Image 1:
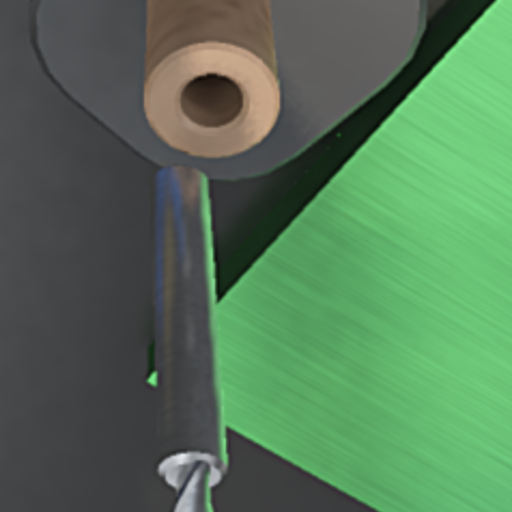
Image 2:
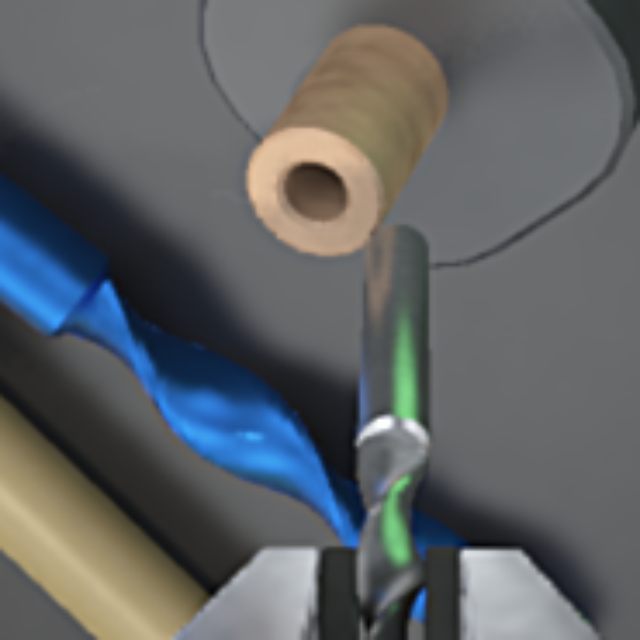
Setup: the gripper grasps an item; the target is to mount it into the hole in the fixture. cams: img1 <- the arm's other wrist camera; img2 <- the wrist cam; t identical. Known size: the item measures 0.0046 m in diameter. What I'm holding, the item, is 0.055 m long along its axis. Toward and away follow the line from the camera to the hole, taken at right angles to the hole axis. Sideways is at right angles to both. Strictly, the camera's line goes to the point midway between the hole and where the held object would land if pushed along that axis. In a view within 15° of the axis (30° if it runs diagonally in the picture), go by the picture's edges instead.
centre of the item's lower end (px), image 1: (178, 179)
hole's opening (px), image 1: (211, 104)
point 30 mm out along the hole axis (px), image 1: (221, 378)
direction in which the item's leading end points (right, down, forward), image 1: [0.02, -0.68, 0.73]
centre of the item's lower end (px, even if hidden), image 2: (397, 248)
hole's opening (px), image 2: (313, 195)
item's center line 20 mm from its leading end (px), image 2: (394, 407)
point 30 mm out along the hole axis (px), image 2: (160, 436)
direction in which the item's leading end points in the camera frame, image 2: [0.01, -0.63, 0.78]
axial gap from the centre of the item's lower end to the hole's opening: 1 mm
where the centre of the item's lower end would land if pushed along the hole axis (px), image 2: (400, 243)
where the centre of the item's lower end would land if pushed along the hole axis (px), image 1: (178, 174)

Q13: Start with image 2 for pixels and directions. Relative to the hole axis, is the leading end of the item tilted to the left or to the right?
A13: left

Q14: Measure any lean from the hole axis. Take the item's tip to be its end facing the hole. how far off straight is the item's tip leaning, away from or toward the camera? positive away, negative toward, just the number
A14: +9°
